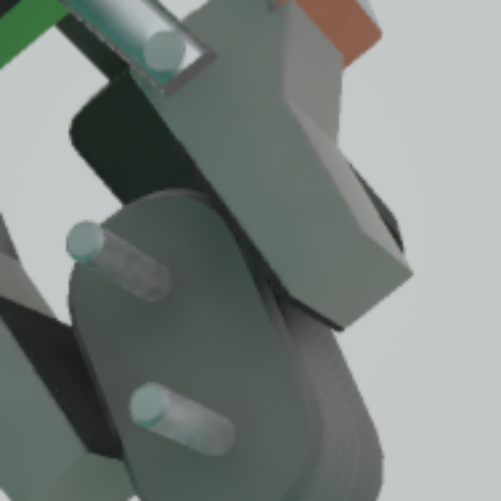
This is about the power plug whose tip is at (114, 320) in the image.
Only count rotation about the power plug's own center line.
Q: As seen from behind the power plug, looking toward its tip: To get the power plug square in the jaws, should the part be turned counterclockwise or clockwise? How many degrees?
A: Clockwise, 11°
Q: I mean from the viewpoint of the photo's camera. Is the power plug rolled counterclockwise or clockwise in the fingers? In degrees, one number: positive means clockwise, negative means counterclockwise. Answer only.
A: 11
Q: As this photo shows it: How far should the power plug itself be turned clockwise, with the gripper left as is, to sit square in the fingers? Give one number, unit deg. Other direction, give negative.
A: -11
